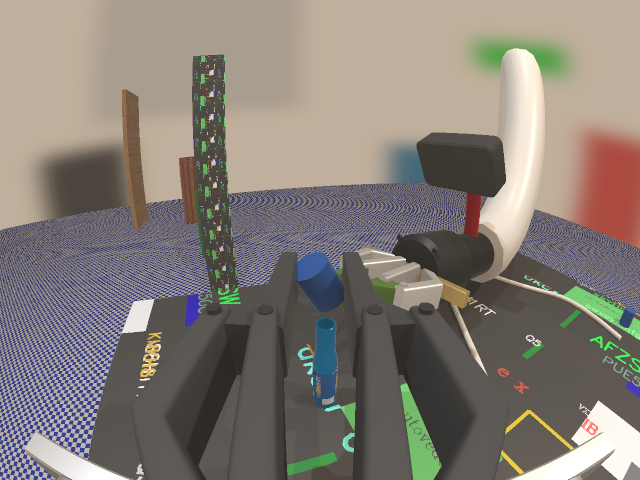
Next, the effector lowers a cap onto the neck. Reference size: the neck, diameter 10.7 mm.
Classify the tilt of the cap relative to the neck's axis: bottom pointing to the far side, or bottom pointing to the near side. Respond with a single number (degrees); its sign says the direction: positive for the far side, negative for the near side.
+13.4

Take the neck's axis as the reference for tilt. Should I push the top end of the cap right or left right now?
Right

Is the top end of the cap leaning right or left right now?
Left

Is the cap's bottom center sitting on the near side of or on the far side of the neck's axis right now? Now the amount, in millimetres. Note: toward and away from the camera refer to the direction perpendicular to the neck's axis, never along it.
Near side, 13.4 mm

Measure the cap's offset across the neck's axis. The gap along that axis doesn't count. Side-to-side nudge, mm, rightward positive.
-1.7 mm

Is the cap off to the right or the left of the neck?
It's off to the right.
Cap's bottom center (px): (330, 297)
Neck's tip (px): (325, 323)
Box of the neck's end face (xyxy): [315, 317, 336, 329]
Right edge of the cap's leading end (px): (347, 291)
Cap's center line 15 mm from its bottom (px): (313, 273)
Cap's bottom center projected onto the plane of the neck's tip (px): (329, 340)
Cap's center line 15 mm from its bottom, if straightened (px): (330, 265)
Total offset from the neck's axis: 13.5 mm
